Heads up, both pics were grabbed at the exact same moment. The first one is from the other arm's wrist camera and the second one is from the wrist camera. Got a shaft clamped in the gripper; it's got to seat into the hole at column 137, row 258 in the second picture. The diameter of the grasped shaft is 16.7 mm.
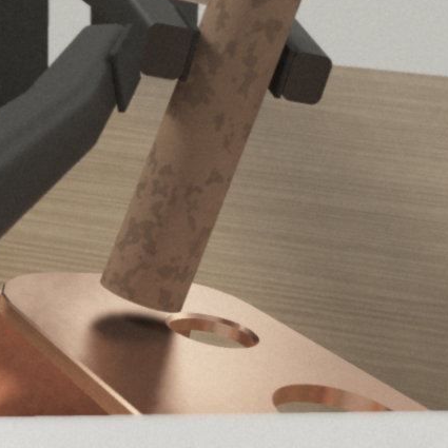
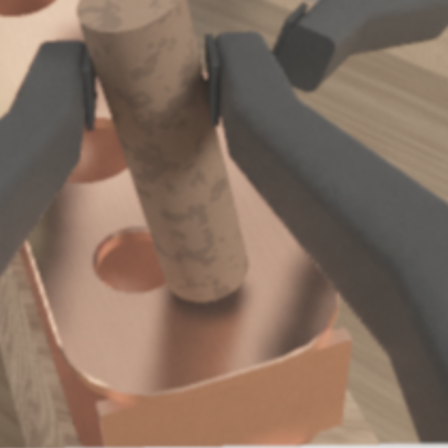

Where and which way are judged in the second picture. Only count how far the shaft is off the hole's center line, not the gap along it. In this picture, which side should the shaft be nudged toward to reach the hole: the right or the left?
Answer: It should be nudged toward the left.
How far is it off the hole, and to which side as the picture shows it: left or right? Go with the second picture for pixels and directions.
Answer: 13.5 mm to the right
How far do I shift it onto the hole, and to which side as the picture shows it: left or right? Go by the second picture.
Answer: 13.5 mm to the left
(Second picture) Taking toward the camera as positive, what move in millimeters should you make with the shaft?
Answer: -6.6 mm
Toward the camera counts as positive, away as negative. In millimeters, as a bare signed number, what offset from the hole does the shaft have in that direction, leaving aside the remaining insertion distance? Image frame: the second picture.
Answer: 6.6
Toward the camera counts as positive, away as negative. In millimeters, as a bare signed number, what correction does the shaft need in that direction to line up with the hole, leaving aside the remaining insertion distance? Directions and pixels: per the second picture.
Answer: -6.6
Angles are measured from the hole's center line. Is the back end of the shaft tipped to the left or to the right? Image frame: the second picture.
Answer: left
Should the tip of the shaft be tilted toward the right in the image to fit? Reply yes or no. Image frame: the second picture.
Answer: no
